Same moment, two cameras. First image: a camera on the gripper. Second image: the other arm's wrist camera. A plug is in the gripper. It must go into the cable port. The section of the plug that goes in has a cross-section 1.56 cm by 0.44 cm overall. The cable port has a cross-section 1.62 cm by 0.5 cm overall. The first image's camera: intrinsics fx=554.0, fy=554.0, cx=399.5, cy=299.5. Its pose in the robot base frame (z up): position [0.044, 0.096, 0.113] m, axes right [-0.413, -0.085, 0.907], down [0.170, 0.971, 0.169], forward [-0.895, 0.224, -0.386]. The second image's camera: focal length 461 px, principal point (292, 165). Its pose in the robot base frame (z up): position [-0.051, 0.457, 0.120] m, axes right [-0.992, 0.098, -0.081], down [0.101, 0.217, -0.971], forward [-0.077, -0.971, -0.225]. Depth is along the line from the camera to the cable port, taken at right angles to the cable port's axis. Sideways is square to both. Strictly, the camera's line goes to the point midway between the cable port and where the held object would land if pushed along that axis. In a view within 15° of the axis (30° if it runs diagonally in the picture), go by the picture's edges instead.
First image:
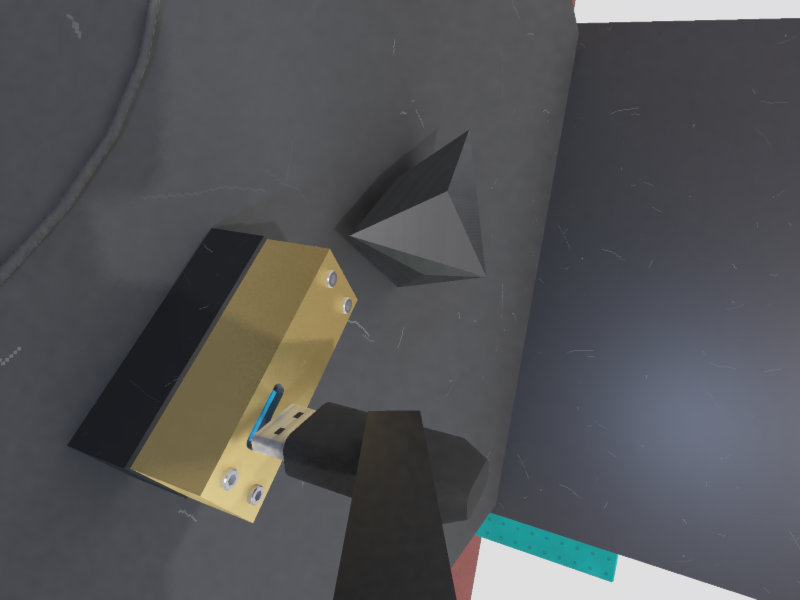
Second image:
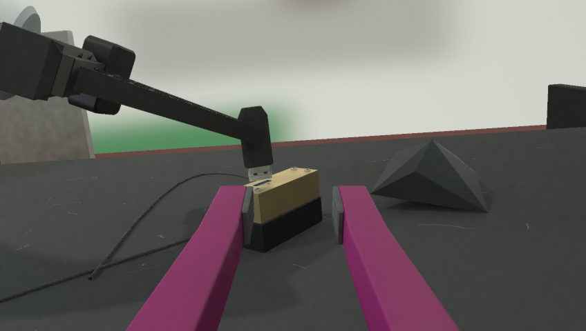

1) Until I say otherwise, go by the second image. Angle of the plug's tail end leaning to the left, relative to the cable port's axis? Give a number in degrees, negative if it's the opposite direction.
1.6

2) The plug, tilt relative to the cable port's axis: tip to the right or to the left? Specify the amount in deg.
Right, 1.6°

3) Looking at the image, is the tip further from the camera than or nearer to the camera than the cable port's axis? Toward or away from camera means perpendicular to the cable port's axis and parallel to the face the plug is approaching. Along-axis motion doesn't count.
Nearer

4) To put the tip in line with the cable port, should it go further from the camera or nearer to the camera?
Further

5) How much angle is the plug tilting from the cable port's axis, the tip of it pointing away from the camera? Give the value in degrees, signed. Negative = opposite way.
-1.4

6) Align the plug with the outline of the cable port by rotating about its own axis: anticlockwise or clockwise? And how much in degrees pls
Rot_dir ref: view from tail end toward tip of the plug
Anticlockwise, 36.0°
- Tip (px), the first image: (273, 426)
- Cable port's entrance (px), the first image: (265, 416)
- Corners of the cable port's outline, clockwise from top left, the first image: (277, 380), (285, 389), (254, 452), (244, 445)
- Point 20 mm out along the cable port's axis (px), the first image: (340, 439)
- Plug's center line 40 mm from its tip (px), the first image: (435, 475)
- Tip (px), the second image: (260, 179)
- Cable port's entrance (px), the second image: (262, 183)
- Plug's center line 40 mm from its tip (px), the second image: (253, 120)
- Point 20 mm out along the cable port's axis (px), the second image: (259, 154)
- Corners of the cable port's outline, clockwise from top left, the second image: (251, 185), (267, 179), (273, 180), (257, 186)
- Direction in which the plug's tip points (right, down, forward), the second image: [0.11, 0.97, 0.20]
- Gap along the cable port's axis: 3.0 mm
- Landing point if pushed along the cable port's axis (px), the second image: (261, 183)
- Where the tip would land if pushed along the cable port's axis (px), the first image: (263, 422)
